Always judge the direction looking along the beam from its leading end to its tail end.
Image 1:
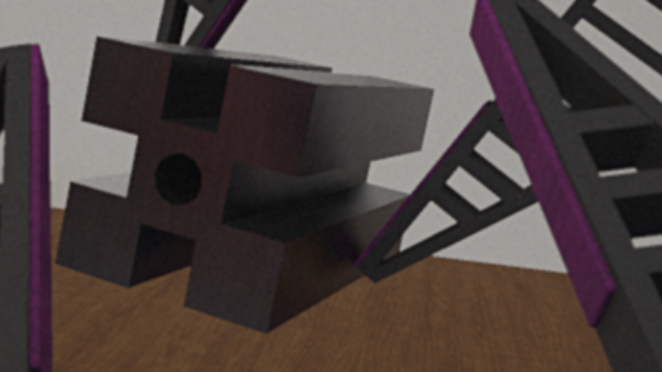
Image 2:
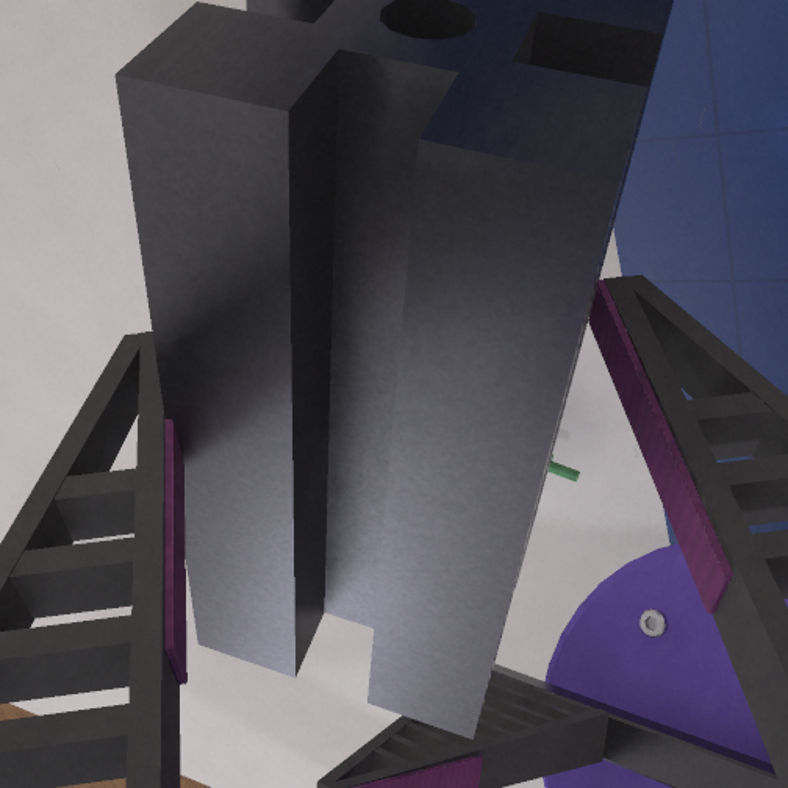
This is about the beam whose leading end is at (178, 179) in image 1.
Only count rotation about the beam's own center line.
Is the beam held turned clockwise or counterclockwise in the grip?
Counterclockwise
